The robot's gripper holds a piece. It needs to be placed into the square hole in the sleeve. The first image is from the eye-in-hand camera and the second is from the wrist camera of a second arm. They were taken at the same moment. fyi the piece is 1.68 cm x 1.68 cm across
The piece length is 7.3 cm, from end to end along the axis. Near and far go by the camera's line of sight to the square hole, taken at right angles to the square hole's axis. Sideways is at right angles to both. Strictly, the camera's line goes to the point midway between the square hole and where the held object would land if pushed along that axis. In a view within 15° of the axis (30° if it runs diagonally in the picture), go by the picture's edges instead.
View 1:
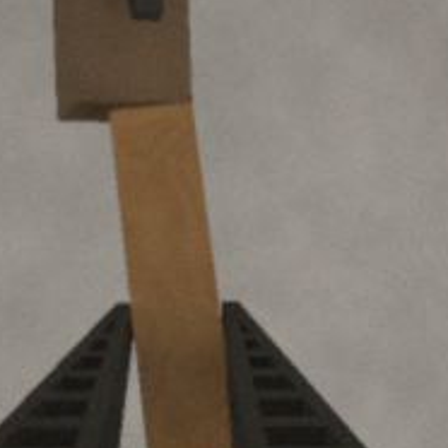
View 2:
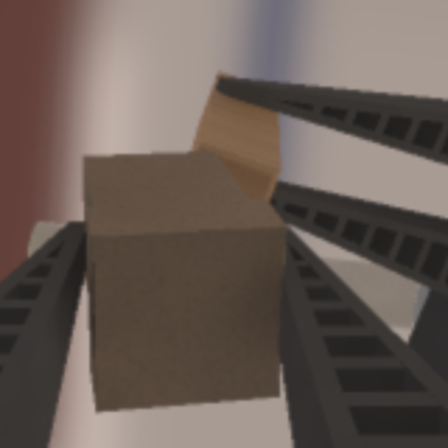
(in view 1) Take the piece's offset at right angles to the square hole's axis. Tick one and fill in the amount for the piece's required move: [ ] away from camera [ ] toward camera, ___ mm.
Away from camera, 14.6 mm

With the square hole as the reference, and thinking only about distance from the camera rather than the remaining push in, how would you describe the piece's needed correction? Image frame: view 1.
Further from the camera

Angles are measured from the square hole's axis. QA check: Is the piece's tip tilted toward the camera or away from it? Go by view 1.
The tip is tilted 13° away from the camera.

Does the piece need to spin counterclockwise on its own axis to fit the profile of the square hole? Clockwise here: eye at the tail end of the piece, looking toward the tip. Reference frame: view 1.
no

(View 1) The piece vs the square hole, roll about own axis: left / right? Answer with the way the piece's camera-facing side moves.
left

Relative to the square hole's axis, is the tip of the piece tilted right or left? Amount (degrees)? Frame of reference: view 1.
left, 4°

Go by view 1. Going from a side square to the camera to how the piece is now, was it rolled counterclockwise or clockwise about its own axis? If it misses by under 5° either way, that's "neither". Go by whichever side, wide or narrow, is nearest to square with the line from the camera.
neither

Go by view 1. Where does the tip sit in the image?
(151, 119)

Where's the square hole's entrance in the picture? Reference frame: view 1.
(122, 113)

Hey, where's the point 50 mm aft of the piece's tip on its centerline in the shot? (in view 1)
(180, 355)

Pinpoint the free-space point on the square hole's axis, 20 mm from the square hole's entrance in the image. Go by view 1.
(125, 201)

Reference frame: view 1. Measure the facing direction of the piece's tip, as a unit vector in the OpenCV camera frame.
[-0.13, -0.97, 0.22]

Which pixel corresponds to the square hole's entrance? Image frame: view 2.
(149, 215)

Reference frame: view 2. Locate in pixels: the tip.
(226, 195)

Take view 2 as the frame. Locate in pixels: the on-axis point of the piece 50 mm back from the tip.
(234, 130)

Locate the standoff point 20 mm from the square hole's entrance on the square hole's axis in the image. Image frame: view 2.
(137, 184)

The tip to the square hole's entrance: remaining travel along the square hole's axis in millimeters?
4.2 mm

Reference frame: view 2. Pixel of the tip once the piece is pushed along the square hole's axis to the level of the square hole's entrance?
(230, 202)

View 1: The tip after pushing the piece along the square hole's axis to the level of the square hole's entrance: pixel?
(150, 99)

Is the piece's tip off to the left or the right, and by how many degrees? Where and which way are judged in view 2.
The left, 13°

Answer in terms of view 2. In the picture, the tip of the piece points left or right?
left
